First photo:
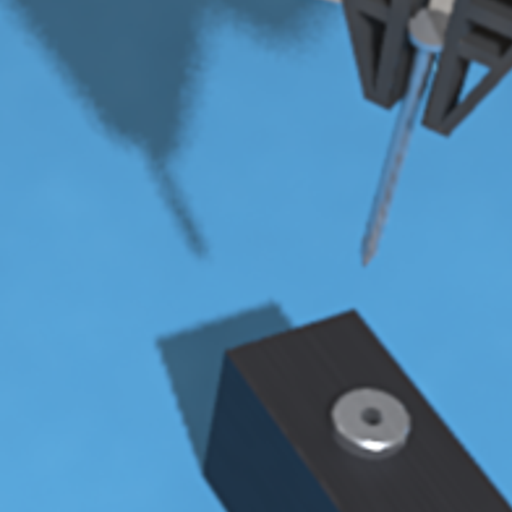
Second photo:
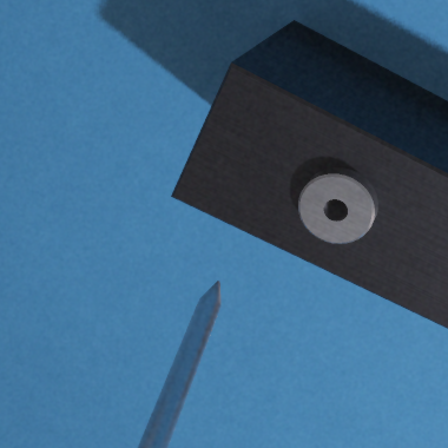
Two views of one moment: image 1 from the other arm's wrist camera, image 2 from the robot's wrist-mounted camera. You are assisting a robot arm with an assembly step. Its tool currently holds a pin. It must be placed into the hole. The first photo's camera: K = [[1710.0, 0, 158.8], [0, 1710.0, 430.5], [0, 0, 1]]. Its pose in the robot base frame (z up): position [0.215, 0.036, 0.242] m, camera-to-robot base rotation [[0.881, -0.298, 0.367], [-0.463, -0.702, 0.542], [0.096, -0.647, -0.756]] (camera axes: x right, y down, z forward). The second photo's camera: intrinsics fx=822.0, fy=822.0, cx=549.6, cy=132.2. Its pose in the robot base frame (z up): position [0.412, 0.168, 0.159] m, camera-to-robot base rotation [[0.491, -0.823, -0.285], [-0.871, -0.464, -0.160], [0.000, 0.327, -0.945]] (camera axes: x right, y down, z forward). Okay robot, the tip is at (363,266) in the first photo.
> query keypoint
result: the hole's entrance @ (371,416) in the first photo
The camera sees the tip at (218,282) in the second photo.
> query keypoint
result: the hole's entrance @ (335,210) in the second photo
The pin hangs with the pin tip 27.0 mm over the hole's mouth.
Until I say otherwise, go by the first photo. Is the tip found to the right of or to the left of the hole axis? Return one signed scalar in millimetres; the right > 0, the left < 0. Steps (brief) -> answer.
Tip at (363,266), hole at (371,416)
Gap along the axis ≈ 27.0 mm
Pushed straight in, it lands at (333,384)
Its miss has a component of 45.7 px to the left
Scale that way ≈ 6.17 px/mm
Offset = 45.7 / 6.17 = 7.4 mm
Answer: -7.4
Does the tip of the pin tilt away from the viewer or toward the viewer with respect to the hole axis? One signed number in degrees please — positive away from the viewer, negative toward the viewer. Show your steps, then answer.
If it were straight, the pin would be seen about 48° from end-on
It's seen about 35° from end-on
Its rear end leans 48 - 35 = 13° toward the viewer, so its tip points away from the viewer
Answer: +13
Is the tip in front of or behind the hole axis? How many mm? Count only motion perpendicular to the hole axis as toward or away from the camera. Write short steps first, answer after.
The first photo: tip at (363,266), hole at (371,416)
The second photo: tip at (218,282), hole at (335,210)
Let g be the gap along the axis, d the offset away from the first photo's camera, and s the offset to the right in the first photo
s ≈ -7.4 mm
In the first photo it looks 21.6 mm out along the axis: 0.68 g + 0.73 d + 0.01 s = 21.6
In the second photo it looks 15.1 mm out along the axis: 0.47 g - 0.57 d - 0.67 s = 15.1
Solving: g = 27.0 mm, d = 4.5 mm
Answer: 4.5 mm behind
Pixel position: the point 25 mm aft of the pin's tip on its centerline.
(393,165)
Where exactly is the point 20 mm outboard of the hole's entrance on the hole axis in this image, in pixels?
(396,330)
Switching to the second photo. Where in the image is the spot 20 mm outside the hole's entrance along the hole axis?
(300,270)
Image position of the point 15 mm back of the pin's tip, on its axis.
(184,368)
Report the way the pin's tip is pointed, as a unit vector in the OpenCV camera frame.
[-0.08, -0.51, 0.86]
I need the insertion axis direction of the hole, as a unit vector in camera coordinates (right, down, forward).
[0.00, -0.33, 0.95]
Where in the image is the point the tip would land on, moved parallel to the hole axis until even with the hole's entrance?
(282,198)
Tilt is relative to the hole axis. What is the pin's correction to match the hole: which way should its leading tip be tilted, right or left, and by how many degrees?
Right, 5 degrees
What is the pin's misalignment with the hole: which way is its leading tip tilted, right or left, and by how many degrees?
Left, 5 degrees
